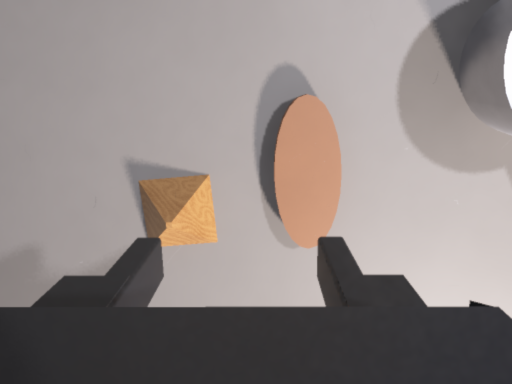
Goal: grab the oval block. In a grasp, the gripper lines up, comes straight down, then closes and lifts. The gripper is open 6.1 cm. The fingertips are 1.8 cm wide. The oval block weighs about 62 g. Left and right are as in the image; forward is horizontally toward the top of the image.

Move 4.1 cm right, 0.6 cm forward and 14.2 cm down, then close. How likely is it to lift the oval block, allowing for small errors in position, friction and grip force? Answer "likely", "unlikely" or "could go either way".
likely

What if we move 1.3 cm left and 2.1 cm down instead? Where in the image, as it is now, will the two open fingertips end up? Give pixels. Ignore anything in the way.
(147, 237) and (282, 237)

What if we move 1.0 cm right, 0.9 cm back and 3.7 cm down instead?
(203, 243) and (327, 243)
